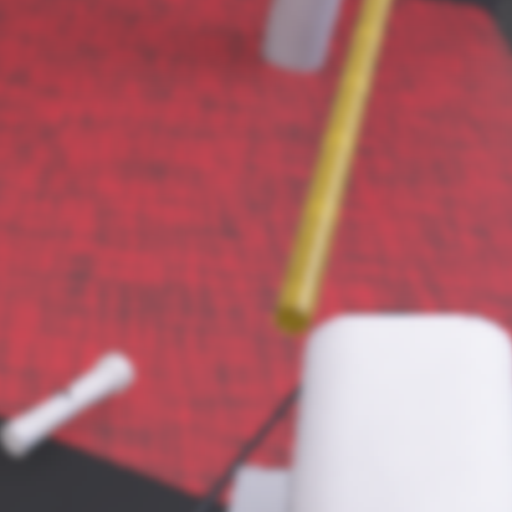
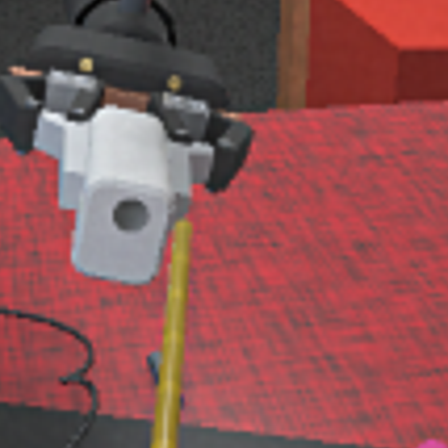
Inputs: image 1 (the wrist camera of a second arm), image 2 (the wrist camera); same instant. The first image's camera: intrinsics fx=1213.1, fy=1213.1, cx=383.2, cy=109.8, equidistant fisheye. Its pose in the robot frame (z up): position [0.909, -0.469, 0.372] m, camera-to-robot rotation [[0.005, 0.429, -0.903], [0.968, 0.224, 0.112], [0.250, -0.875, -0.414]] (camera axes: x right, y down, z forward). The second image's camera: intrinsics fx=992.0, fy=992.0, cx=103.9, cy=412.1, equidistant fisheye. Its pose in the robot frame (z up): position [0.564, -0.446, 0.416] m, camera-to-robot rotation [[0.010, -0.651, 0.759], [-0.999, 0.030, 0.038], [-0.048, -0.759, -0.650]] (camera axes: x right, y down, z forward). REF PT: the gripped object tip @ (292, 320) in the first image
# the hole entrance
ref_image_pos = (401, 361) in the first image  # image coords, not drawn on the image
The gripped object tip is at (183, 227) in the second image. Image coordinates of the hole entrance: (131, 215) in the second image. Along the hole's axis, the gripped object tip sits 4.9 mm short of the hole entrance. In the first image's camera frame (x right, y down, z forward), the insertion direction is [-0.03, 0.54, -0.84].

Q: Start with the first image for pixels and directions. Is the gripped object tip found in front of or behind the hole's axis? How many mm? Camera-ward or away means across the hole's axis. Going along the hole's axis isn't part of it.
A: in front, 0.6 mm

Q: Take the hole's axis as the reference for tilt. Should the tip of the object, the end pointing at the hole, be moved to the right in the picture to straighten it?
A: Yes

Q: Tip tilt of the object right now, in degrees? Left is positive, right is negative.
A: +5°
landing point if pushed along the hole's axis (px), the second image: (182, 220)
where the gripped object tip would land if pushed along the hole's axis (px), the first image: (288, 348)
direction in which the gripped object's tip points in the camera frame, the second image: [0.10, -0.58, 0.81]

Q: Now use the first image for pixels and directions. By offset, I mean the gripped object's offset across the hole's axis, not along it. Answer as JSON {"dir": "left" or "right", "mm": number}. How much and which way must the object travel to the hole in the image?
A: {"dir": "right", "mm": 13.5}
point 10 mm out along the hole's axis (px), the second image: (131, 230)
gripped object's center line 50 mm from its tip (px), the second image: (175, 324)

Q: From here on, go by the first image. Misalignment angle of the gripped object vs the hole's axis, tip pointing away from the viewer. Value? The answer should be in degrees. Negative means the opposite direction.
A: -3

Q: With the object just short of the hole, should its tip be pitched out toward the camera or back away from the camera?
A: Back away from the camera
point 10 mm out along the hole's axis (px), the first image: (402, 305)
